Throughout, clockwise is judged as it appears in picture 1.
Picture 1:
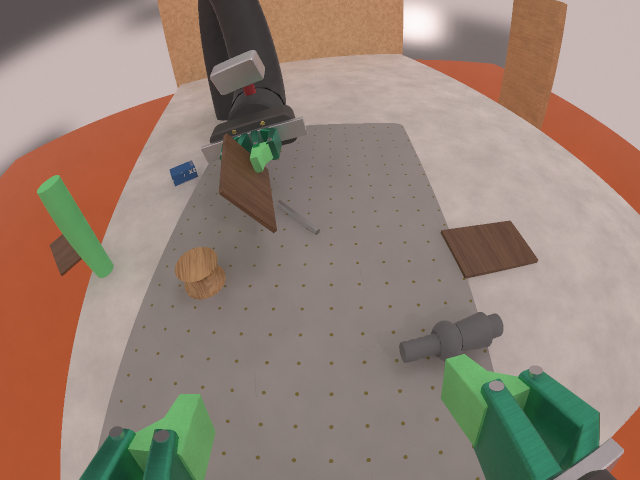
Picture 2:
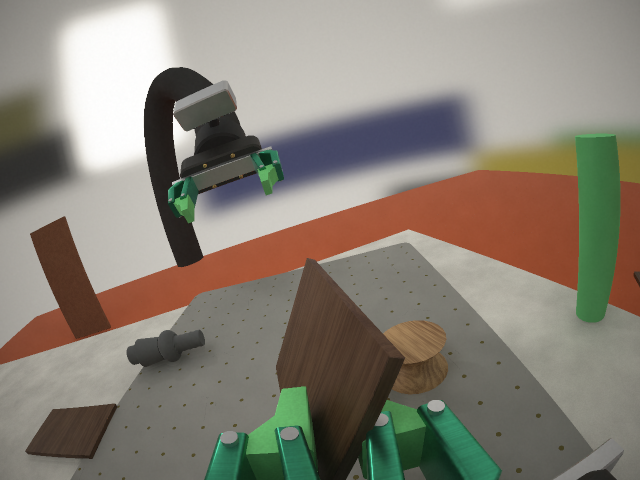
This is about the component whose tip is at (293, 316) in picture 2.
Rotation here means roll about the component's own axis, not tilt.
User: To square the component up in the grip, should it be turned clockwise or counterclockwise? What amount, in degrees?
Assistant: 22.8° clockwise
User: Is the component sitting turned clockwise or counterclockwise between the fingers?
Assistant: Counterclockwise
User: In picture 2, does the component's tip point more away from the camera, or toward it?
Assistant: Away
